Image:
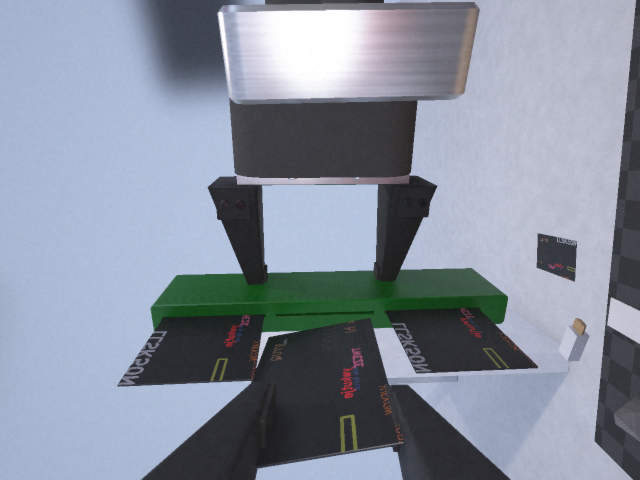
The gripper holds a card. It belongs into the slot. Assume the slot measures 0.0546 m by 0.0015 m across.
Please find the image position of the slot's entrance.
[325, 314]
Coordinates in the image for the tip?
[319, 328]
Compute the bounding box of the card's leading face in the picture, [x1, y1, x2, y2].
[271, 318, 368, 337]
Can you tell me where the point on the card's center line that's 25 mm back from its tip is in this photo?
[317, 351]
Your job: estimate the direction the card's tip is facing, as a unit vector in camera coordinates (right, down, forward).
[0.03, -0.18, 0.98]
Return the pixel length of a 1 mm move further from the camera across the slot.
1.6
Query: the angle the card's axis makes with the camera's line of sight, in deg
25 deg
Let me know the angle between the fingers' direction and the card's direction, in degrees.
0 deg
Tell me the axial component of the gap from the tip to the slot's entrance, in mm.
13 mm
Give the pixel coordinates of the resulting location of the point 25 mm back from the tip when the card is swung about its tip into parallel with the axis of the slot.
[323, 357]
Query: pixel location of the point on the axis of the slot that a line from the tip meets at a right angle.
[327, 326]
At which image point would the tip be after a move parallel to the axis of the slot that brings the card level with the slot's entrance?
[317, 315]
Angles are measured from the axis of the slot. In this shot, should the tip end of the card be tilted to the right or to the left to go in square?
It should be tilted to the left.
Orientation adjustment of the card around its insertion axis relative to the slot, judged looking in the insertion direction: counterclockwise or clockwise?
clockwise
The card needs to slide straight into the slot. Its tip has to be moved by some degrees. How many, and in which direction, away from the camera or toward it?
8 degrees, toward the camera.
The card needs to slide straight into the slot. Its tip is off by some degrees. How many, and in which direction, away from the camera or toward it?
8 degrees, away from the camera.
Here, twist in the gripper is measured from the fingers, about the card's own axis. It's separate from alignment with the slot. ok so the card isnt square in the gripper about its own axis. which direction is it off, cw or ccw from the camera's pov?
ccw
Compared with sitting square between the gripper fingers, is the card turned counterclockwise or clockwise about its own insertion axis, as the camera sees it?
Counterclockwise
